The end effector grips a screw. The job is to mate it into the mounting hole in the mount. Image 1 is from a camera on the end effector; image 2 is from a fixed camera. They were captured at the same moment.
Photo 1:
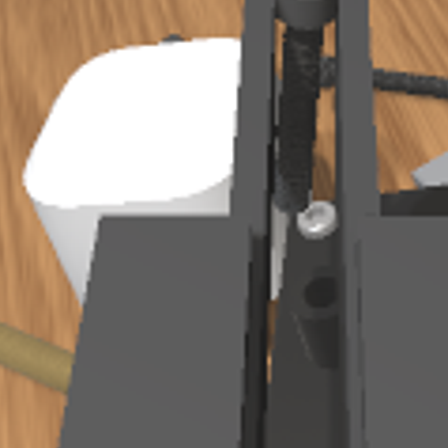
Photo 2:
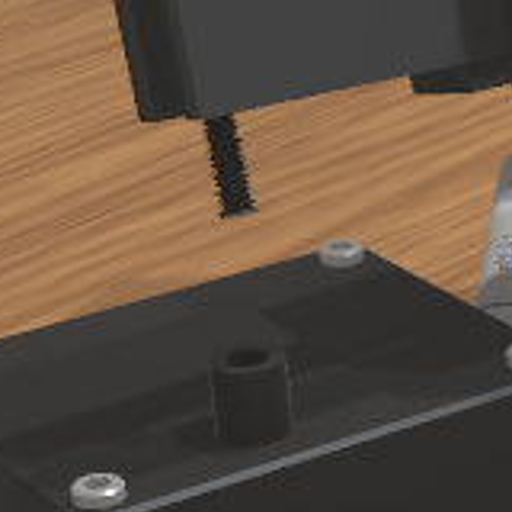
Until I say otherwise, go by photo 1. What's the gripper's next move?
Swing the screw's top 16.2° to the left and 8.2° away from the viewer, pivoting on its tip. Shift the screw 1.5 mm away from the viewer. Then guide it straight in.
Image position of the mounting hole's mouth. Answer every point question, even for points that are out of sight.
(322, 292)
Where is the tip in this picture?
(291, 201)
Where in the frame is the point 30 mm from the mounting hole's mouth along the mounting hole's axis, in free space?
(264, 126)
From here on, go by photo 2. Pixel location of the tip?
(238, 214)
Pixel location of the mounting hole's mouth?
(246, 358)
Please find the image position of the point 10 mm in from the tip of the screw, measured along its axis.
(221, 132)
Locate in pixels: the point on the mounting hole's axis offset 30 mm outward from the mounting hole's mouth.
(220, 125)
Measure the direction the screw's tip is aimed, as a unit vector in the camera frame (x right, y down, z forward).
[0.17, 0.97, 0.19]
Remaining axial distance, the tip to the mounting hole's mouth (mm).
18.3 mm
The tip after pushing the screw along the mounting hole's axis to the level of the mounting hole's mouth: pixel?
(254, 353)
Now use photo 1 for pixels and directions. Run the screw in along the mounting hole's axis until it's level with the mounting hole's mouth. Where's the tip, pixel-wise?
(325, 299)
